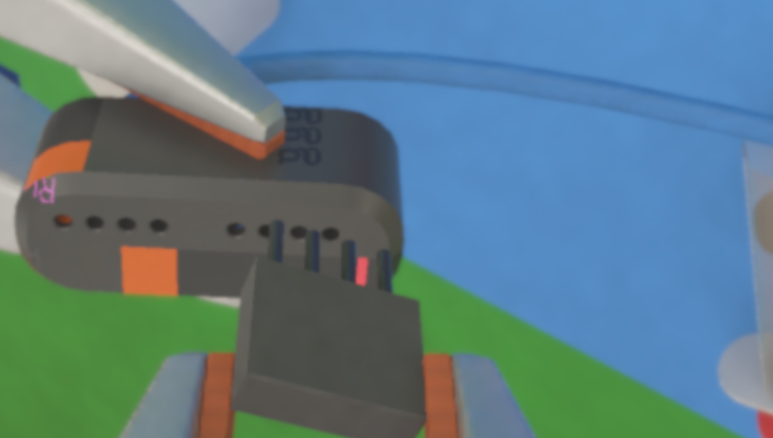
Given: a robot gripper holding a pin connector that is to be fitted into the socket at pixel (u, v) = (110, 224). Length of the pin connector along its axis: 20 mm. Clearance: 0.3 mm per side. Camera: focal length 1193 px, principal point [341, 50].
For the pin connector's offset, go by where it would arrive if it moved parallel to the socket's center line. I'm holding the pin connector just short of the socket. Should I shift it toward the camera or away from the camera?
I should shift it away from the camera.

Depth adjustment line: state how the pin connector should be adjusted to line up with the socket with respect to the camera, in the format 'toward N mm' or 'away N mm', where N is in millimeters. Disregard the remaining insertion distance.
away 16.1 mm

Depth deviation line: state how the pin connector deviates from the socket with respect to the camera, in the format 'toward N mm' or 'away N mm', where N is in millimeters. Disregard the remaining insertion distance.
toward 16.1 mm

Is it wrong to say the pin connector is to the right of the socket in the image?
No

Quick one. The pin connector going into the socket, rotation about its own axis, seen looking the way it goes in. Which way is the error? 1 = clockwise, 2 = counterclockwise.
1
